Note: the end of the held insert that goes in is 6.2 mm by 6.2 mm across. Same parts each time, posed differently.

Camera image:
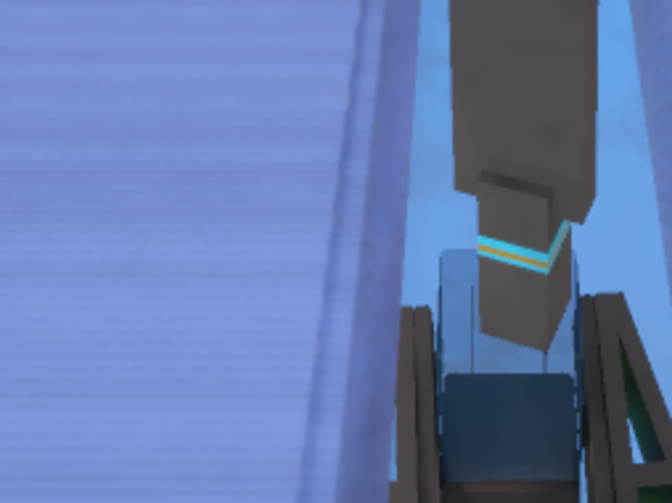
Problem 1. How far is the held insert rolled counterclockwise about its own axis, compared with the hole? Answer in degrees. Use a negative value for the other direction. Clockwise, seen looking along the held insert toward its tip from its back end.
-21
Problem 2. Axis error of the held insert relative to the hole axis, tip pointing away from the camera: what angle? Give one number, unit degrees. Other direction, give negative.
-1
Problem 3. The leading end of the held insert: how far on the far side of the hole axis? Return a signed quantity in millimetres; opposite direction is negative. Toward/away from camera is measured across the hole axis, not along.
-2
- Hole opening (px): (509, 299)
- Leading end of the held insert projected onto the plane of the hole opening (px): (525, 319)

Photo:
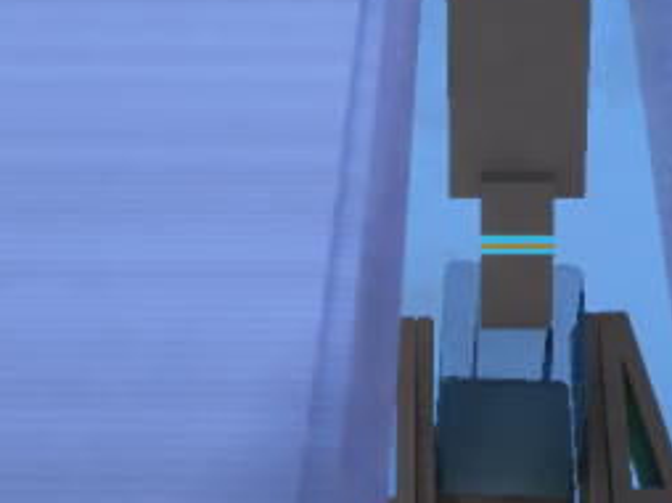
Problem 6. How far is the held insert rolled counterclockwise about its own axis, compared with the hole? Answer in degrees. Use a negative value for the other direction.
0
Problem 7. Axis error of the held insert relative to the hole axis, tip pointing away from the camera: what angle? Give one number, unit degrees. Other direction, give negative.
-3
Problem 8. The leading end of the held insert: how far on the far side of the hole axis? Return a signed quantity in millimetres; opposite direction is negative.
1
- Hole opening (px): (514, 319)
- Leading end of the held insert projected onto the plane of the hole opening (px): (515, 305)
